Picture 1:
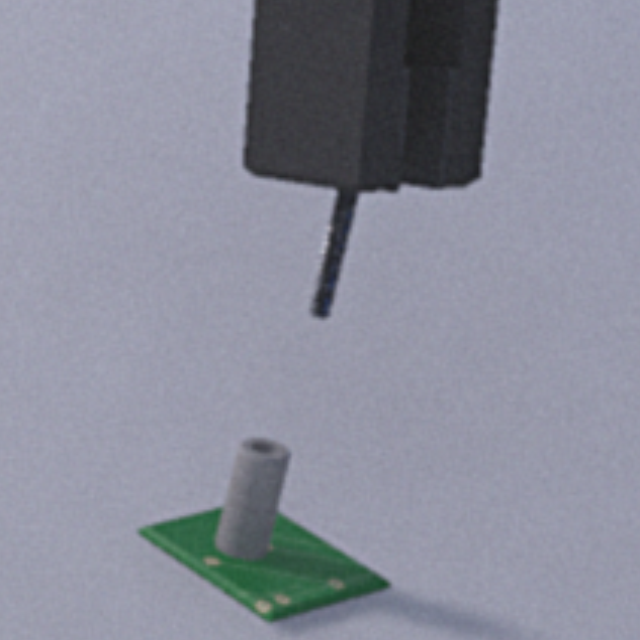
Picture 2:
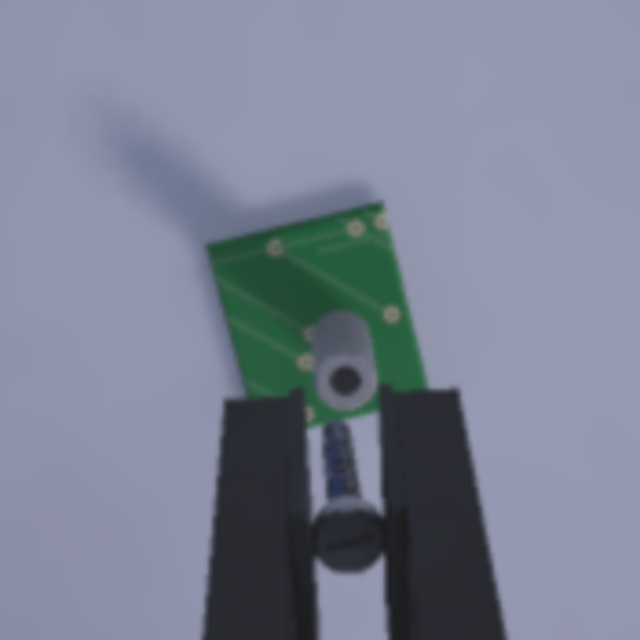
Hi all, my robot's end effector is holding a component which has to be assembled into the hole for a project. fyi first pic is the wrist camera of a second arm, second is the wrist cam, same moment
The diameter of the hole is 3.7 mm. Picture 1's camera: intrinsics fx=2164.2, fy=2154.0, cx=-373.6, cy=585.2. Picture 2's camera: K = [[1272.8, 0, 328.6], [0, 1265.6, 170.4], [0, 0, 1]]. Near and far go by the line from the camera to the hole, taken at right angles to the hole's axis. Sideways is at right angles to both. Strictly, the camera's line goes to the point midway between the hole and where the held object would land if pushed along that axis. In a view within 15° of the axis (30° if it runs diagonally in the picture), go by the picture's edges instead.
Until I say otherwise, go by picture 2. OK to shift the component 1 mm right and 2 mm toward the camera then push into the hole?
Not yet. That move goes the wrong way. Move the component 1 mm right and 2 mm away from the camera. Then guide it straight in.
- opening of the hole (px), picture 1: (265, 448)
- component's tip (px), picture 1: (318, 315)
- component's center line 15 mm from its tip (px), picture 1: (344, 207)
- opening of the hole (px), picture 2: (345, 381)
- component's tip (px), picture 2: (336, 433)
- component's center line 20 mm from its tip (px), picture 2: (347, 525)
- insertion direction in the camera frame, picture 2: [-0.02, -0.18, 0.98]
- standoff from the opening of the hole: 21 mm
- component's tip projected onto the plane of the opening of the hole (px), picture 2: (331, 362)
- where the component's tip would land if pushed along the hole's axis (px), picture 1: (284, 455)

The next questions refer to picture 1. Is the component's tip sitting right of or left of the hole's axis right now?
right

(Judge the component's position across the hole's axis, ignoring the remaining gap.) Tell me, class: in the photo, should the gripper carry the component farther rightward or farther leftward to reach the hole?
It should carry it farther leftward.
